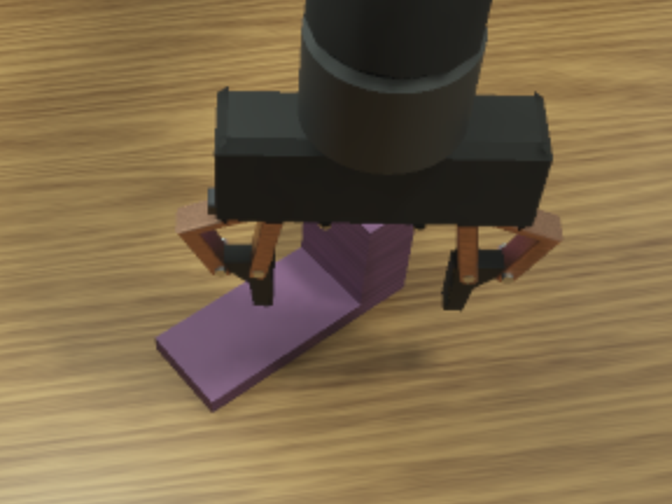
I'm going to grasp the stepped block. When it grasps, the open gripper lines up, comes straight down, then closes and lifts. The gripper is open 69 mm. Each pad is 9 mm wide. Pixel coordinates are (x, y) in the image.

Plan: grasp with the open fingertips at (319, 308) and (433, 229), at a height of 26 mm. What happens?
It's held firmly, and lifts cleanly.
